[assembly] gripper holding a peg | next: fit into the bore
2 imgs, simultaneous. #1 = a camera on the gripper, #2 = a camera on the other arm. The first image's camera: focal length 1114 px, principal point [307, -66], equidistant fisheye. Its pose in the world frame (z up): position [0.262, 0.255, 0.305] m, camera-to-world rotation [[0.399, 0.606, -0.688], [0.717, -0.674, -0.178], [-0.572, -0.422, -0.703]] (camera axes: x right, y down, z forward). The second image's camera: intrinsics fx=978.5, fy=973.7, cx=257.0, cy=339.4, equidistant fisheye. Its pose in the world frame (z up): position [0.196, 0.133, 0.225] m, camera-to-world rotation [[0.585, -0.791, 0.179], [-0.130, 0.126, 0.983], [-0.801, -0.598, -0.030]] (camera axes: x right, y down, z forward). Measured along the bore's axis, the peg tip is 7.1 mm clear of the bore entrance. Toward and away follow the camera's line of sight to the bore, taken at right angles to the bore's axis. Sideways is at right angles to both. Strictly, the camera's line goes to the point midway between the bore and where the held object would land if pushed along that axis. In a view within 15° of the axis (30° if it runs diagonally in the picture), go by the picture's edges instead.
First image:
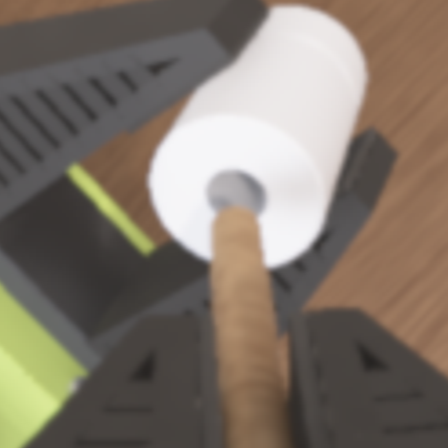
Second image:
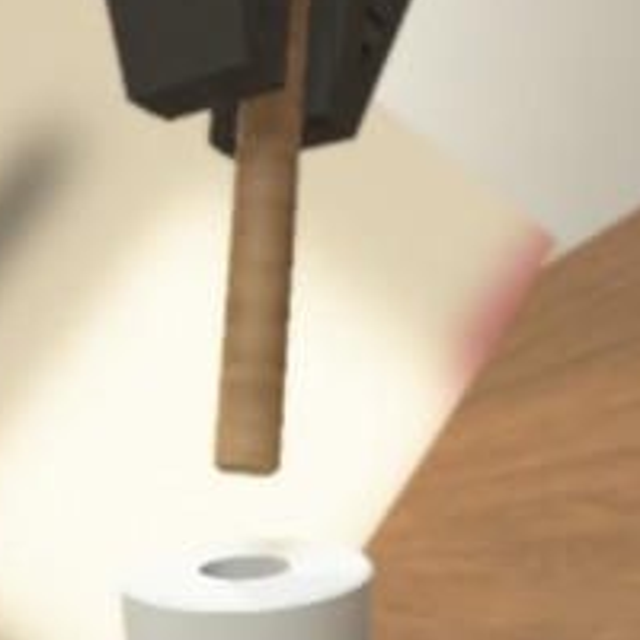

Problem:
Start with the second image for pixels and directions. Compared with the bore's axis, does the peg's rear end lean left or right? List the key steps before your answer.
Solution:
Tip at [246, 474]
30 mm back along its center line: [270, 123]
If it were straight, that would be at [227, 91]
The difference has a component of 43.7 px right
At about 12.24 px/mm, that's 43.7 / 12.24 = 3.6 mm
Its rear end leans asin(3.6 / 30) = 7° that way, so its tip points left
=> right
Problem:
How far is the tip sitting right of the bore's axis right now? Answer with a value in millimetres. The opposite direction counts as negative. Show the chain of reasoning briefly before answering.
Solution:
Tip at [246, 474], bore at [244, 567]
Gap along the axis ≈ 7.1 mm
Pushed straight in, it lands at [250, 561]
Its miss has a component of 6.4 px right
Scale that way ≈ 12.8 px/mm
Offset = 6.4 / 12.8 = 0.5 mm
=> 0.5
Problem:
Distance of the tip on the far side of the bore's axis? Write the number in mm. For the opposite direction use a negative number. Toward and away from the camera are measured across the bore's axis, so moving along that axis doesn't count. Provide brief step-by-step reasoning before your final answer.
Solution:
The second image: tip at [246, 474], bore at [244, 567]
The first image: tip at [235, 226], bore at [236, 196]
Let g be the gap along the axis, d the offset away from the second image's camera, and s the offset to the right in the second image
s ≈ 0.5 mm
In the second image it looks 7.3 mm out along the axis: 0.96 g + 0.27 d = 7.3
In the first image it looks 2.9 mm out along the axis: 0.56 g - 0.73 d + 0.4 s = 2.9
Solving: g = 7.1 mm, d = 1.8 mm
=> 1.8
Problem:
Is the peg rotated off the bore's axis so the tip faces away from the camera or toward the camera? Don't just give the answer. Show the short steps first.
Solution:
If it were straight, the peg would be seen about 80° from end-on
It's seen about 95° from end-on
Its rear end leans 95 - 80 = 15° away from the camera, so its tip points toward the camera
=> toward
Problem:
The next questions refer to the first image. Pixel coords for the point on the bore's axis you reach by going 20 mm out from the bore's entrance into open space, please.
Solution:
[186, 300]
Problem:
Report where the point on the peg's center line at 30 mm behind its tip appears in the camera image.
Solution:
[252, 400]
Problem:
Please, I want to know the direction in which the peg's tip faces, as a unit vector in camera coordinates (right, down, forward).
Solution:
[-0.10, -0.23, 0.97]
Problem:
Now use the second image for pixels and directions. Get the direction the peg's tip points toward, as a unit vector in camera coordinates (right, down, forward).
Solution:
[-0.07, 0.97, -0.23]
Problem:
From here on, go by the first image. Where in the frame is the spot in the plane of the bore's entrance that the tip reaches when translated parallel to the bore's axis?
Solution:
[250, 193]
